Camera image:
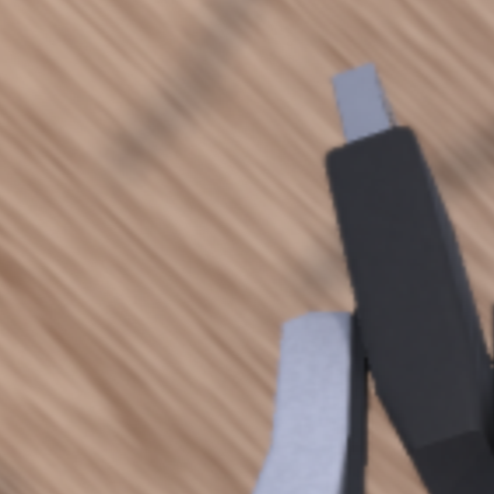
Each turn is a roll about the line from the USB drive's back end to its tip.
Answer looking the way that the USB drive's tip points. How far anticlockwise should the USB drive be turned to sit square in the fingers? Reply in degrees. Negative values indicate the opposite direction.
-14

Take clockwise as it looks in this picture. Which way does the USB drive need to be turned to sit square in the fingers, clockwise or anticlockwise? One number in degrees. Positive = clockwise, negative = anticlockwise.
+14
